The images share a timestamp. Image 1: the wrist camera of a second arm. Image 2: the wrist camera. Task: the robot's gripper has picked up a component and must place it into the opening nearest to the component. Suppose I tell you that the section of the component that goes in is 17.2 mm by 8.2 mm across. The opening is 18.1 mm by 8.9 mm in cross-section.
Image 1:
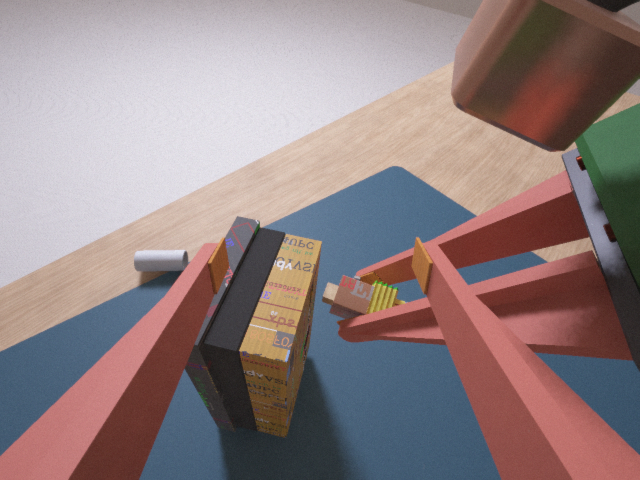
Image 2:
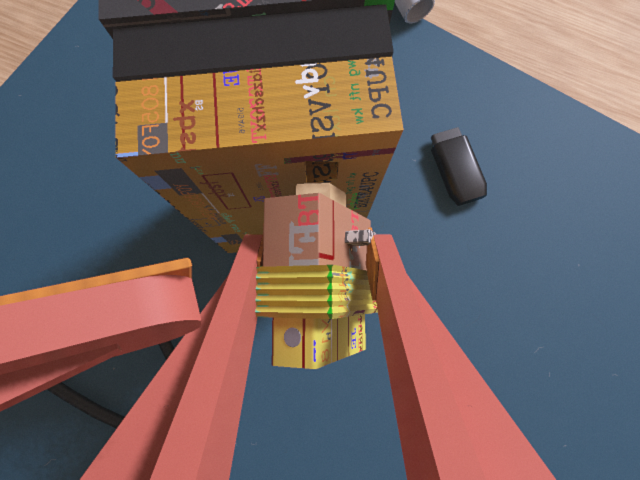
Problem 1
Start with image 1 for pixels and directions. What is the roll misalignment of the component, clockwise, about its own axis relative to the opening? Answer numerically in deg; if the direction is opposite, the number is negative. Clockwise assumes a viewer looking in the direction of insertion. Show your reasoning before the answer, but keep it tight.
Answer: Across its tip, its midline runs from (322, 298) to (327, 284)
Matched to the opening, that would run from (322, 297) to (326, 286)
So it's rolled about 24° anticlockwise
=> -24

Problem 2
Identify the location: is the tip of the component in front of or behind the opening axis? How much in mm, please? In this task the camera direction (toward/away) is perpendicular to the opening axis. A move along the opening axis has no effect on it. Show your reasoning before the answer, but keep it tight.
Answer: Image 1: tip at (324, 291), opening at (311, 294)
Image 2: tip at (324, 189), opening at (321, 172)
Let g be the gap along the axis, d the offset away from image 1's camera, and s the offset downward in image 1
s ≈ -2.8 mm
In image 1 it looks 6.6 mm out along the axis: 1.0 g + 0.08 d = 6.6
In image 2 it looks 0.1 mm across the axis (right is positive): 0.52 d - 0.85 s = 0.1
Solving: g = 7.0 mm, d = -4.4 mm
=> 4.4 mm in front

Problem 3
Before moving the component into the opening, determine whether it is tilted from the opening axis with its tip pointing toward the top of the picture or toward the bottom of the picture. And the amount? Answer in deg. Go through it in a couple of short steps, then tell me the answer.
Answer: Tip at (324, 291)
20 mm back along its center line: (361, 305)
If it were straight, that would be at (362, 300)
The difference has a component of 5.1 px toward the bottom of the picture
At about 1.94 px/mm, that's 5.1 / 1.94 = 2.6 mm
Its back end leans asin(2.6 / 20) = 7° that way, so its tip points toward the top of the picture
=> 7° up
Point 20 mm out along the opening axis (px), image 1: (347, 302)
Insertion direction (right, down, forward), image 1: [-0.97, -0.21, 0.08]
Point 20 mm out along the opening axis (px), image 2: (329, 240)
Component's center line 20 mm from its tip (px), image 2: (324, 263)
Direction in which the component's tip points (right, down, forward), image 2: [0.00, -0.99, 0.13]
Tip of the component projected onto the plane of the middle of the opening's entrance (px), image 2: (321, 165)
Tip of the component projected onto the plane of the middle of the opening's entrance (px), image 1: (311, 288)

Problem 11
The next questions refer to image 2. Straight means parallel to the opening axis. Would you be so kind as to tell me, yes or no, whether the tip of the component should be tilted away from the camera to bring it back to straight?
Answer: Yes

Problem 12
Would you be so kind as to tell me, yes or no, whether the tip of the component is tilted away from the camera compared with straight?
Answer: No
